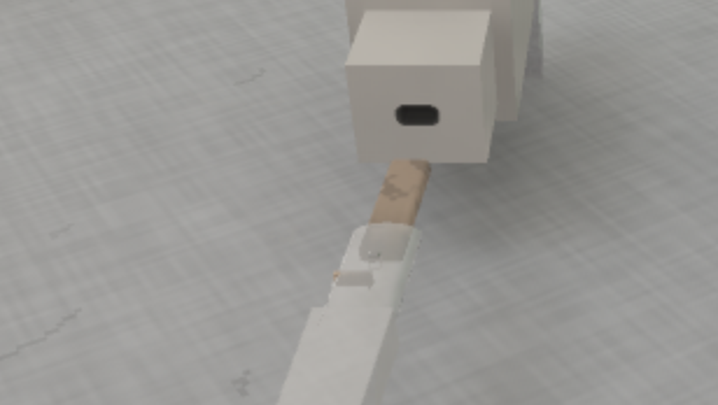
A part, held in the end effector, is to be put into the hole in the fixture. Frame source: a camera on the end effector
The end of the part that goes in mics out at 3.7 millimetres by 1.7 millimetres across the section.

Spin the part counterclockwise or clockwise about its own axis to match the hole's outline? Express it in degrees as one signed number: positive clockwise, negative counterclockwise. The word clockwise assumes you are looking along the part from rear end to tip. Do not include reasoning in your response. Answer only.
+2

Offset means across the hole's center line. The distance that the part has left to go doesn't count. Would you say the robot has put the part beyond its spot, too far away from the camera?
Yes

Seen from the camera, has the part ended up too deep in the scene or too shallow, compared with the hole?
Too deep

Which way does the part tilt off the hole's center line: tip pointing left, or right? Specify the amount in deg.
right, 2°

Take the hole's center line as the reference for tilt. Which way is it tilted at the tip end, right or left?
right

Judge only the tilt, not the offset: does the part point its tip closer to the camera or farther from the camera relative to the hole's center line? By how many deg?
closer, 1°

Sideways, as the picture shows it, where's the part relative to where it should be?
Too far right

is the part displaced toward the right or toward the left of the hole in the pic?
toward the right

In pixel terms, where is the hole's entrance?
[417, 115]

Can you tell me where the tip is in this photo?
[411, 166]

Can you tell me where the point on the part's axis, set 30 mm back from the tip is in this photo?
[341, 370]

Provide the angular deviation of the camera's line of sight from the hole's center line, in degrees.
30°

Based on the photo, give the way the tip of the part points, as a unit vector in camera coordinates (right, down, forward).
[0.04, -0.60, 0.80]

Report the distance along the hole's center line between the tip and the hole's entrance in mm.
8 mm

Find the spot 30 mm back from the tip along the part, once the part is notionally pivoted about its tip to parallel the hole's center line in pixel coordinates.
[358, 368]

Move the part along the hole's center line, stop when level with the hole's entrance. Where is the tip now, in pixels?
[421, 125]

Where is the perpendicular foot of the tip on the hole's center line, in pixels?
[406, 156]
